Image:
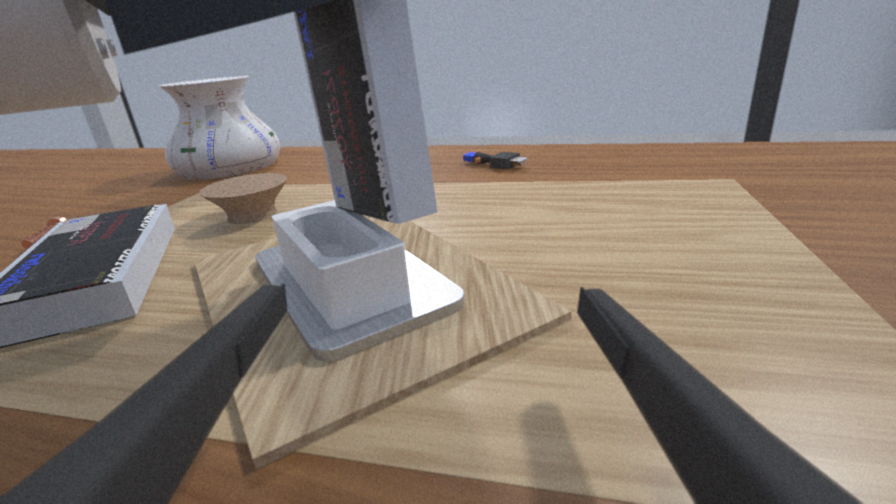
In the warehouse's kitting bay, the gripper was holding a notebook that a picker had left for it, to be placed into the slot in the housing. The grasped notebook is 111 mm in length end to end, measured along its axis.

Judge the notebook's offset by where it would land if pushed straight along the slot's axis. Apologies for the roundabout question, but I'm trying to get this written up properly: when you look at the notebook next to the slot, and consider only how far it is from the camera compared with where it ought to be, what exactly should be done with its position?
Move it closer to the camera
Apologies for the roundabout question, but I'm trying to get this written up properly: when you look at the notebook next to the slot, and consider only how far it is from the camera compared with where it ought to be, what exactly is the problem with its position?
It's too far from the camera
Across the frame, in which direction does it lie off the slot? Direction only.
right
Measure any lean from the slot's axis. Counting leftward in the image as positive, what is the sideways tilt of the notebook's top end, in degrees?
2°
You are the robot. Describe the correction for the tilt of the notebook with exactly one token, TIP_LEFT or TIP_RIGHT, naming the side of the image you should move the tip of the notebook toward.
TIP_LEFT
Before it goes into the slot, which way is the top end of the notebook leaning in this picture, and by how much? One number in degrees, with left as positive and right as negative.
2°
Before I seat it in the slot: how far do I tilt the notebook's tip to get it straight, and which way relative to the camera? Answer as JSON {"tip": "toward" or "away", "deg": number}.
{"tip": "away", "deg": 7}
